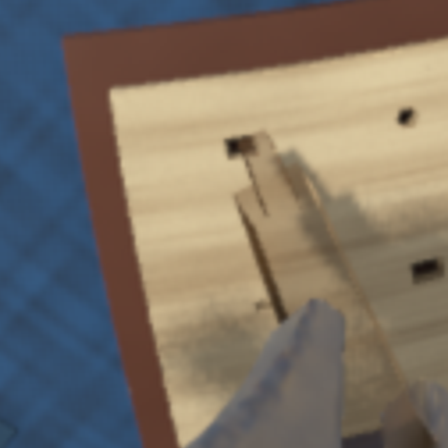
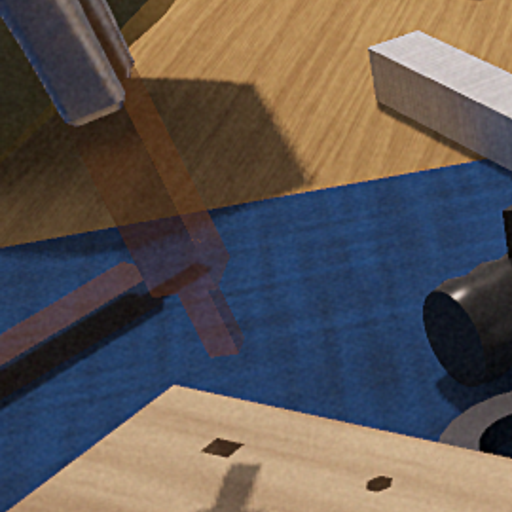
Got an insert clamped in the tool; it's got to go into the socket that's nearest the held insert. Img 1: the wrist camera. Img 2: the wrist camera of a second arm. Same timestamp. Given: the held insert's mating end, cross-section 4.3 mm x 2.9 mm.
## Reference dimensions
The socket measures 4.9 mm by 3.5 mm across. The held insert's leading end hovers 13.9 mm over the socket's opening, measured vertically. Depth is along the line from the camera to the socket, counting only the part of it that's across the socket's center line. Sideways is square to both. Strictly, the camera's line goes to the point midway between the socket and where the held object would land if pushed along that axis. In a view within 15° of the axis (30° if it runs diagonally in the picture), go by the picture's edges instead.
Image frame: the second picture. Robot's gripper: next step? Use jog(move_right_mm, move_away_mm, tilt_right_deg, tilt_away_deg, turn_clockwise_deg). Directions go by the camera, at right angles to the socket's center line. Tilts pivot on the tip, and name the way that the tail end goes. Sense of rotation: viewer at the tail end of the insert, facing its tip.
jog(-3.2, -2.3, 11, 11, 21)
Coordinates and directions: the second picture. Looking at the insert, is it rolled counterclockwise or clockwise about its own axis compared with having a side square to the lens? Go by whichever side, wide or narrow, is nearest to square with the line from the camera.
clockwise
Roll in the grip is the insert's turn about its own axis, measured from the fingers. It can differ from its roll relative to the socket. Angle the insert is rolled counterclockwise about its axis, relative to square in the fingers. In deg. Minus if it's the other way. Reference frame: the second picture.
-20.4
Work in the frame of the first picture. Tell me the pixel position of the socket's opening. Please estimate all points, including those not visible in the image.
(241, 147)
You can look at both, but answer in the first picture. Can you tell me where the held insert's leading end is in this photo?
(256, 143)
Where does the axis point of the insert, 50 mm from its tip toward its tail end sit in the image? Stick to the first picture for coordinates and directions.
(358, 390)
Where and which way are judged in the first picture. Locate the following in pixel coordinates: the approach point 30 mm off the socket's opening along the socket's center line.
(276, 203)
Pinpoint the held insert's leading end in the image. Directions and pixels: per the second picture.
(227, 348)
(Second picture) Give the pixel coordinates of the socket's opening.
(222, 447)
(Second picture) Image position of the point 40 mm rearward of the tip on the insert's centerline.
(117, 129)
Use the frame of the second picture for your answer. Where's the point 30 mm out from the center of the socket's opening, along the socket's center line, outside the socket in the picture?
(184, 258)
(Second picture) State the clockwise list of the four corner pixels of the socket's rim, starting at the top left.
(199, 451), (216, 437), (244, 444), (227, 458)
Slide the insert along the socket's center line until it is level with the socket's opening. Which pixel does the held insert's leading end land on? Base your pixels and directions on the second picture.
(244, 433)
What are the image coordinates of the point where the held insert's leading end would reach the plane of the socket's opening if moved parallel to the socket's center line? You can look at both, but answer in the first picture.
(241, 122)
